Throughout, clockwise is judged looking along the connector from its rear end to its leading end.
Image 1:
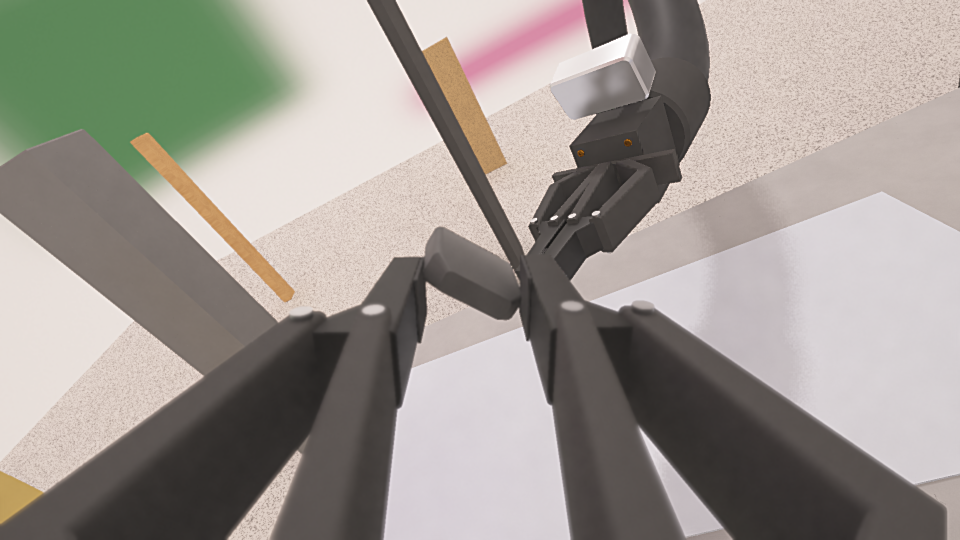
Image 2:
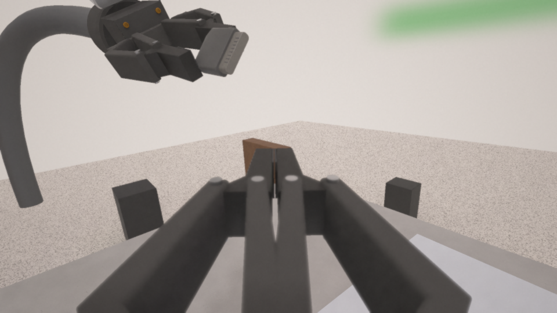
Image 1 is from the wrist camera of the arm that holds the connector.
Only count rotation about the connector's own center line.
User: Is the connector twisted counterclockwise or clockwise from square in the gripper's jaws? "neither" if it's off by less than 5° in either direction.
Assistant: clockwise
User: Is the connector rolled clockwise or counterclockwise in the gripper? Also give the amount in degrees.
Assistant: 31° clockwise
